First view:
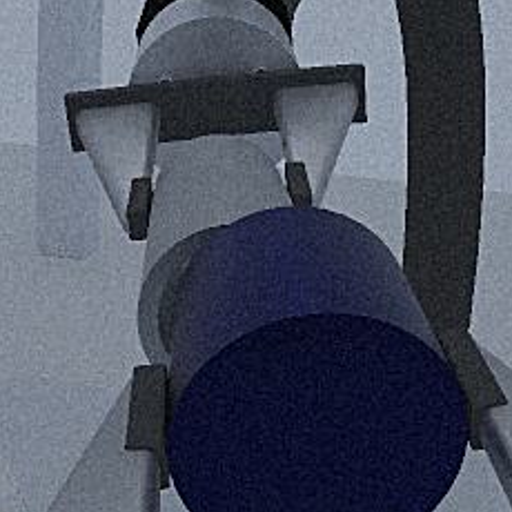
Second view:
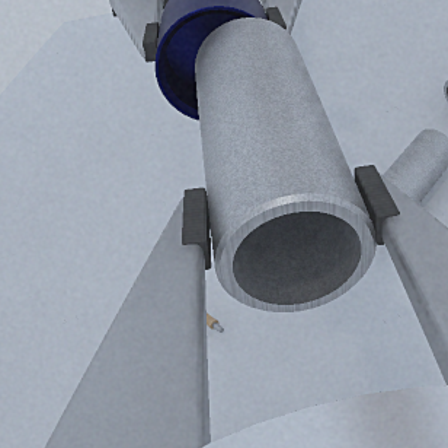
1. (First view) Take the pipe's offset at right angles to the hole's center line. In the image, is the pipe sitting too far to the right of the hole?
No
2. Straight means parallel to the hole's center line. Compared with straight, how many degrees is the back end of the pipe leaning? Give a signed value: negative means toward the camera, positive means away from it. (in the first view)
+5.1°
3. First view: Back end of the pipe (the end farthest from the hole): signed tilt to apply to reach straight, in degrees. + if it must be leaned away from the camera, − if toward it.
-5.1°
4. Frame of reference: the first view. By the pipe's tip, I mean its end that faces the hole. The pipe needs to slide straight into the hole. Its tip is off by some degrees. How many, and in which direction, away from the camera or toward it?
5.1 degrees, toward the camera.
